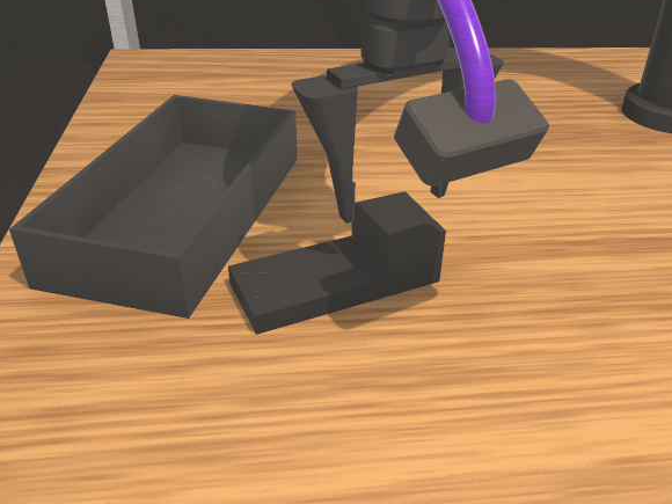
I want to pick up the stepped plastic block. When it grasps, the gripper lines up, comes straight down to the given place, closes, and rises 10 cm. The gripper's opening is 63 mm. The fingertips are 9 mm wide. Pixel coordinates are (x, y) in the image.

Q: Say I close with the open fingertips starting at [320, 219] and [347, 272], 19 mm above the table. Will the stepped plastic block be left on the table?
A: Yes
